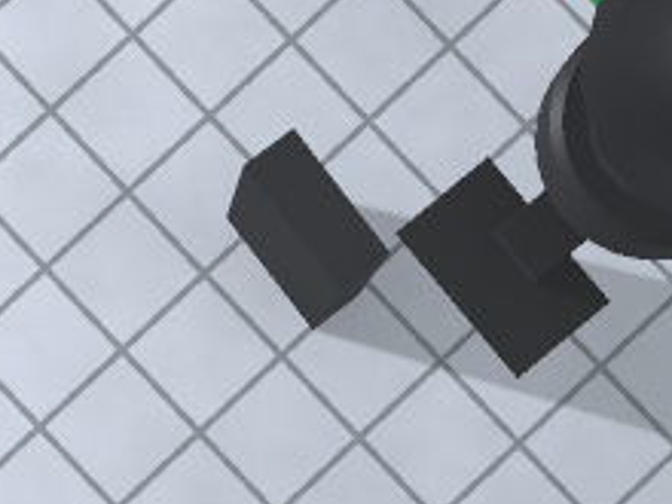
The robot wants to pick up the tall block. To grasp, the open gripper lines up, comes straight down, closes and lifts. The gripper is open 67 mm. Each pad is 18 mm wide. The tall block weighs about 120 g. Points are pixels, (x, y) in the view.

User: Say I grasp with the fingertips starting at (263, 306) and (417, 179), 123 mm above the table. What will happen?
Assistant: The fingers miss it, and close on air.
